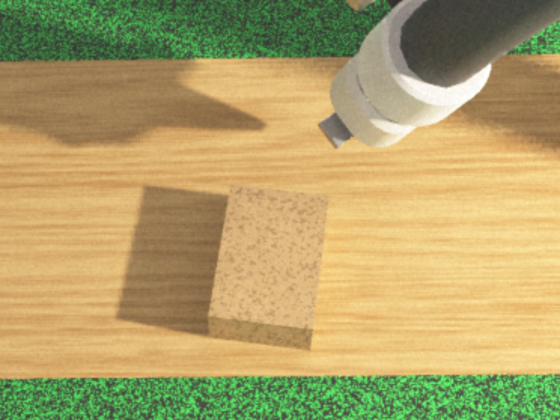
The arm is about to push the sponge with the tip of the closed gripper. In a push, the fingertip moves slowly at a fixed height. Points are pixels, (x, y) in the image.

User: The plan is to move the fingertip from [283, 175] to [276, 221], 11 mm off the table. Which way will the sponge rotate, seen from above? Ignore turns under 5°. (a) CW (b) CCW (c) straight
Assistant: c
